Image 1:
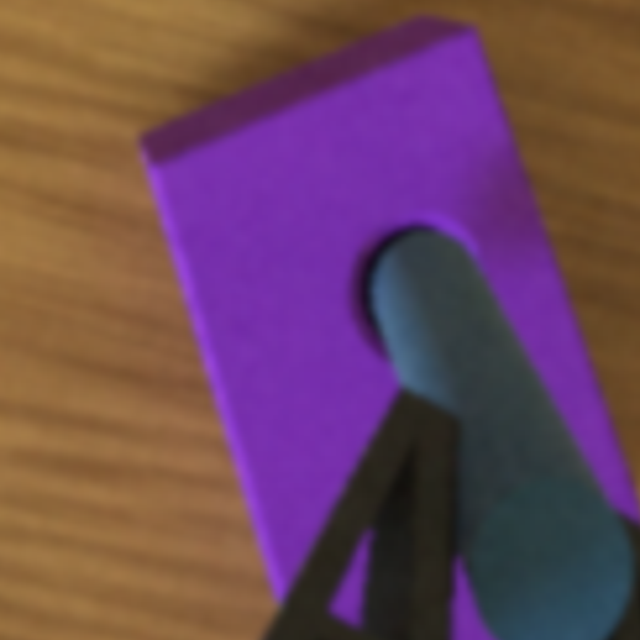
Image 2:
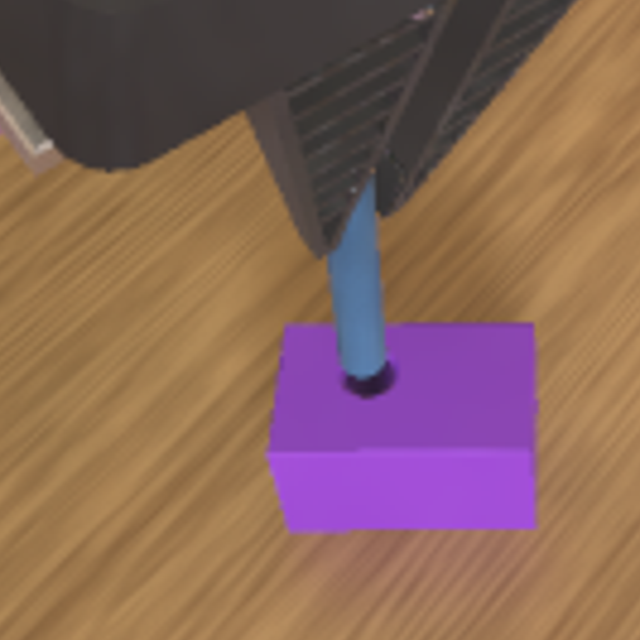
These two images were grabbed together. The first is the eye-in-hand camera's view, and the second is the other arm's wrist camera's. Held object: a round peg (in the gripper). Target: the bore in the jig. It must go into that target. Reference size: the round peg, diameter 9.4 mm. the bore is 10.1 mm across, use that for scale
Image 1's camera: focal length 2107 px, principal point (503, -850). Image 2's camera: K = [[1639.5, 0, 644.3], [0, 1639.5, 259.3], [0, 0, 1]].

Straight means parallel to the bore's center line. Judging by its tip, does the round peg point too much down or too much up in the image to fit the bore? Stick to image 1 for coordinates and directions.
up

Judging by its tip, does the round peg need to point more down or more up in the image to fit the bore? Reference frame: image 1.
down
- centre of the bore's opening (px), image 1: (417, 288)
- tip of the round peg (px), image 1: (428, 289)
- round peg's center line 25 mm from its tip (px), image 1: (465, 374)
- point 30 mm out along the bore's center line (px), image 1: (481, 350)
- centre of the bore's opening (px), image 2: (368, 372)
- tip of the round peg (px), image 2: (362, 356)
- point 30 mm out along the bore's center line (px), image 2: (352, 282)
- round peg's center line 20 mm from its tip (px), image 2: (357, 303)
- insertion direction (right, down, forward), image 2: [-0.03, 0.62, 0.79]
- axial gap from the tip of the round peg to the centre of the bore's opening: 5.5 mm
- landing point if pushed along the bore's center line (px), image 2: (365, 371)
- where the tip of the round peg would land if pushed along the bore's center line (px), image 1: (417, 280)
